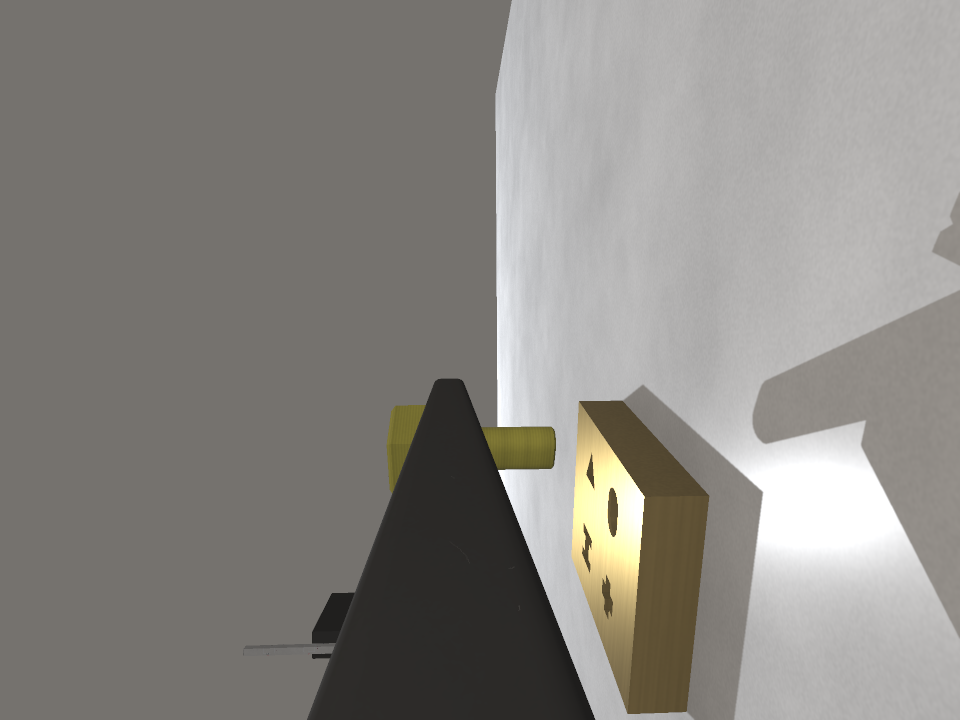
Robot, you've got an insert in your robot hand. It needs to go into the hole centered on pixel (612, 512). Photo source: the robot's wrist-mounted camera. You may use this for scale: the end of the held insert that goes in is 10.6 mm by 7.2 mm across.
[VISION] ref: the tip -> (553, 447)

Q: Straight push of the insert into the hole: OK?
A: No. Twist the insert 16 degrees anticlockwise, as seen from its back end. Move the insert 15.2 mm toward the bottom of the picture and 4.7 mm further from the camera. Then guide it straight in.

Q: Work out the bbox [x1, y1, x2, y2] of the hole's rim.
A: [608, 489, 617, 534]

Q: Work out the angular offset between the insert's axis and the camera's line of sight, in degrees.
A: 80 degrees

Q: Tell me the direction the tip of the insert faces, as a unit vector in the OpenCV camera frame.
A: [1.00, -0.01, 0.05]

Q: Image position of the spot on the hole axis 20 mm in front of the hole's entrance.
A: (529, 513)

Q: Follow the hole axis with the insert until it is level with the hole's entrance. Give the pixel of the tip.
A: (614, 446)

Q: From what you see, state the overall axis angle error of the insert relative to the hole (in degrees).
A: 0 degrees
